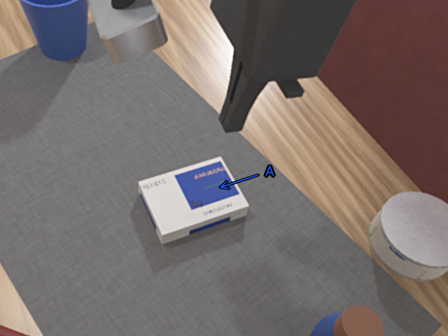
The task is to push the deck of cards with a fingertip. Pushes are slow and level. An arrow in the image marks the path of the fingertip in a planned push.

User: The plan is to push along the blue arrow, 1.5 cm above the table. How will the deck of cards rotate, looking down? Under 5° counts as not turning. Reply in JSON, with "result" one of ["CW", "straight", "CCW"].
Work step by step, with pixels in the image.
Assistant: The push goes from (258, 175) to (220, 187).
In the image, it goes mostly left.
The center of mass is at (192, 198).
The push's line passes through the center of mass.
Pushing left, through the center of mass, slides it with almost no turn.
Answer: {"result": "straight"}
